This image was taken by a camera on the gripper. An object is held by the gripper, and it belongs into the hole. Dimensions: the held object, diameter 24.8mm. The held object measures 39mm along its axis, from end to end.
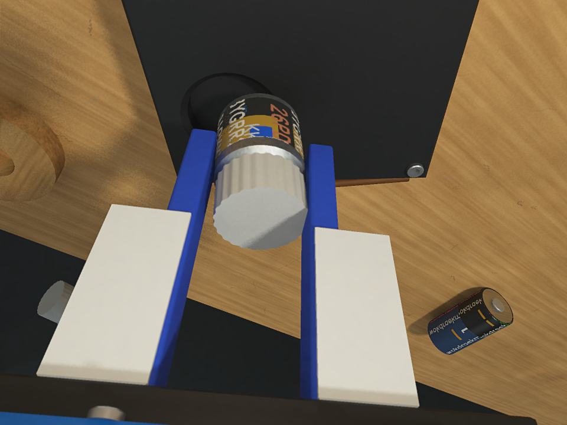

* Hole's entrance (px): (231, 119)
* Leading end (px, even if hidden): (258, 125)
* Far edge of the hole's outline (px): (228, 153)
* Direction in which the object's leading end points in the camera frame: [-0.06, -0.75, 0.66]
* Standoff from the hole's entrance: 6.8 mm
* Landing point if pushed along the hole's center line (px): (259, 112)
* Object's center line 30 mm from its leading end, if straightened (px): (253, 194)

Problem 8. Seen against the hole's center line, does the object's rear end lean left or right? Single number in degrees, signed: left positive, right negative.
-4

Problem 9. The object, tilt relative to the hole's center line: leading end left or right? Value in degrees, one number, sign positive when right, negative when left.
-4

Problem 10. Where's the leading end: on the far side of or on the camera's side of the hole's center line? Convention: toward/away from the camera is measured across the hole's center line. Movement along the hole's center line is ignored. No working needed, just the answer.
Camera's side

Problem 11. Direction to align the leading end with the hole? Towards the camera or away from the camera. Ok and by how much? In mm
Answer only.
Away, 4.3 mm
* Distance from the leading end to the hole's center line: 9.7 mm
